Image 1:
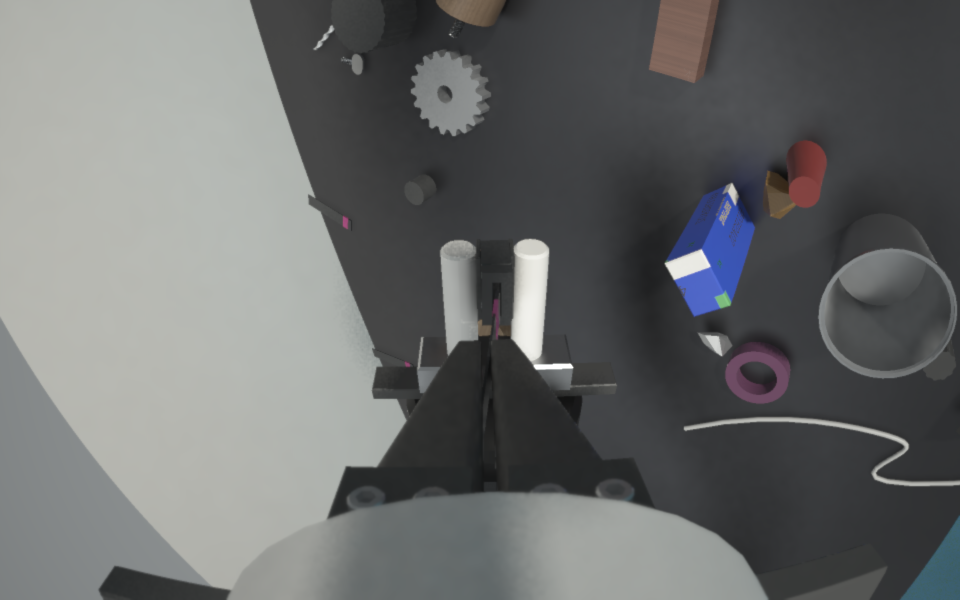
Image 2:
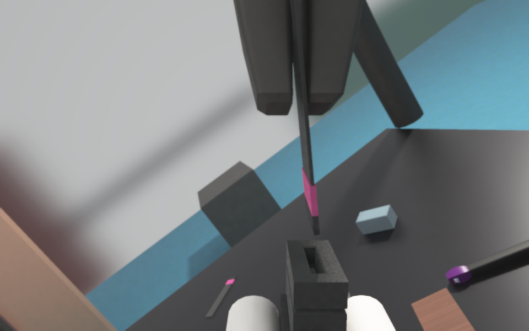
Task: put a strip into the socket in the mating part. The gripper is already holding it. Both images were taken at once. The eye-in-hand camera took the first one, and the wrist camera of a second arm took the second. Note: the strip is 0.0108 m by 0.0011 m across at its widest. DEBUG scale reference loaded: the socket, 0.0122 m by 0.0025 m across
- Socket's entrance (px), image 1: [496, 300]
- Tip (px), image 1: [497, 304]
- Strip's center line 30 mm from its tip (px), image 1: [487, 382]
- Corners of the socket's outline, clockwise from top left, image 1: [492, 283], [501, 282], [500, 316], [492, 316]
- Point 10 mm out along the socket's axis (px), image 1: [498, 318]
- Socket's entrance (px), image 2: [313, 258]
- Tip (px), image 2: [312, 221]
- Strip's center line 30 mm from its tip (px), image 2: [298, 69]
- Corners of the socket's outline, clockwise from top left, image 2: [303, 246], [315, 246], [324, 272], [311, 272]
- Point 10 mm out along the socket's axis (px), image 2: [314, 209]
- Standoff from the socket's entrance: 6.7 mm
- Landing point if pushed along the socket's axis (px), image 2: [311, 252]
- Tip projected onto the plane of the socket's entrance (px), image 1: [497, 292]

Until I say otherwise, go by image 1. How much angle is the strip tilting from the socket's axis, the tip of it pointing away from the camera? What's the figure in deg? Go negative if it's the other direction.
-9

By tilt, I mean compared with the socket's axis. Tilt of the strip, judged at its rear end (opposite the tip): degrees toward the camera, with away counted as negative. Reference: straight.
-9°

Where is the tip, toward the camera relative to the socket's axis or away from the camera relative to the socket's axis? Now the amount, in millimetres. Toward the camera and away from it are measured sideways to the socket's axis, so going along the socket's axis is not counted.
Toward, 2.6 mm

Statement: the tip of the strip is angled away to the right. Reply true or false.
true

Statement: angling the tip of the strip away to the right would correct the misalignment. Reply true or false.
false

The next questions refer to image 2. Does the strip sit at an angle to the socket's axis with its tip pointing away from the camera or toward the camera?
Away

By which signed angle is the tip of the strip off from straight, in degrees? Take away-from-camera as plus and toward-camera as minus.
+10°
